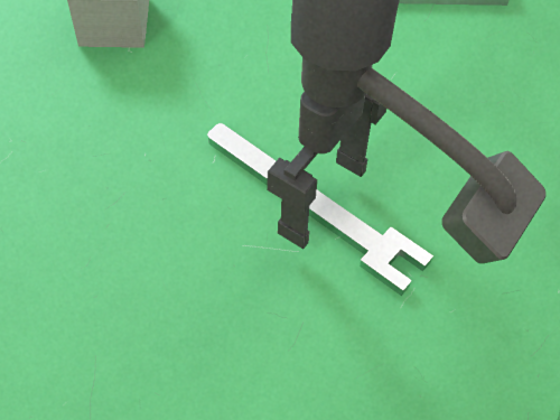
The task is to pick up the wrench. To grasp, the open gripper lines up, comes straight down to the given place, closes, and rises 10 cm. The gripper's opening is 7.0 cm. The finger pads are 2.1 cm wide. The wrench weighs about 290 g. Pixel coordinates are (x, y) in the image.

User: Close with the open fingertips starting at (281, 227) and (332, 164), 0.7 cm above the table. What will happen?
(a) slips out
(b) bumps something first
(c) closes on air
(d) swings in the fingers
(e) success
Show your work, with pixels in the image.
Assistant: Way in: clear.
The fingers overlap it by 0.3 cm from their tips.
Width at the pads: 1.8 cm
Once gripped, the pads press on it head-on.
Weight: about 290 g
Center of mass: (320, 207), 1.4 cm horizontally from the middle of where it's gripped
The pads can hold that.
Answer: e
